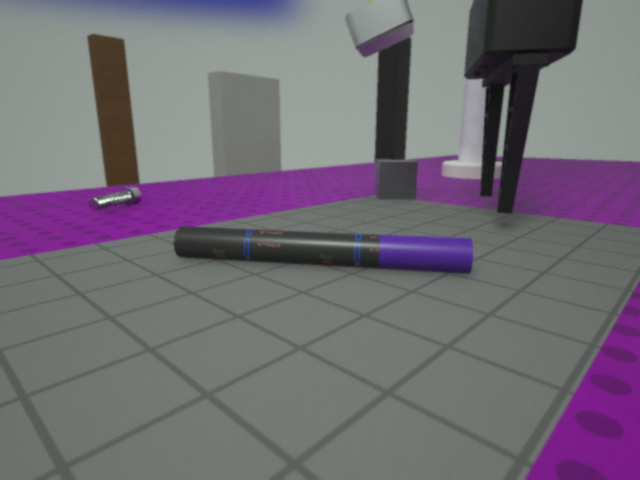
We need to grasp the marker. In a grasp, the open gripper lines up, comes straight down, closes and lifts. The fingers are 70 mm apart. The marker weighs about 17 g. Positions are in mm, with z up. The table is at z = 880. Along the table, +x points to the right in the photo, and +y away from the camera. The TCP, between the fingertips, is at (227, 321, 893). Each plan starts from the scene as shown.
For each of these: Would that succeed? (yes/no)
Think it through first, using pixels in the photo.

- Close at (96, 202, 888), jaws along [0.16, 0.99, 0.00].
Open fingertips: (293, 284) and (323, 238)
Their height above the table: 8 mm
Way in: clear.
The fingers overlap it by 8 mm from their tips.
Width at the pads: 15 mm
Once gripped, the pads press on it head-on.
Weight: about 17 g
Center of mass: (317, 248), 1 mm horizontally from the middle of where it's gripped
The pads can hold that.
Answer: yes

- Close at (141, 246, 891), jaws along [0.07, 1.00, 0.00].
Open fingertips: (401, 245) and (388, 216)
Their height above the table: 11 mm
Way in: a finger hits the marker at (393, 236).
Answer: no

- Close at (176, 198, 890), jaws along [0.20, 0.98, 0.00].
Open fingertips: (512, 282) and (479, 236)
Their height above the table: 10 mm
Way in: clear.
Between the pads: nothing. They close 5 mm to the side of it.
Answer: no

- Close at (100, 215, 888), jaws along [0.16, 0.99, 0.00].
Open fingertips: (304, 272) and (329, 231)
Their height above the table: 8 mm
Way in: clear.
The fingers overlap it by 8 mm from their tips.
Width at the pads: 15 mm
Once gripped, the pads press on it about 5° from head-on.
Weight: about 17 g
Center of mass: (317, 248), 1 mm horizontally from the middle of where it's gripped
The pads can hold that.
Answer: yes

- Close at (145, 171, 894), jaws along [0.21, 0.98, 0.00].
Open fingertips: (448, 303) and (435, 242)
Their height above the table: 14 mm
Way in: a finger hits the marker at (426, 237).
Answer: no

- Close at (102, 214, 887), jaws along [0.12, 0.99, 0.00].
Open fingertips: (313, 274) and (331, 233)
Their height above the table: 7 mm
Way in: clear.
The fingers overlap it by 9 mm from their tips.
Width at the pads: 15 mm
Once gripped, the pads press on it head-on.
Weight: about 17 g
Center of mass: (317, 248), 3 mm horizontally from the middle of where it's gripped
The pads can hold that.
Answer: yes

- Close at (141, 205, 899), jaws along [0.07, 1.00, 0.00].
Open fingertips: (423, 252) and (401, 215)
Their height above the table: 19 mm
Way in: clear.
Between the pads: nothing. They close 3 mm short of it.
Answer: no
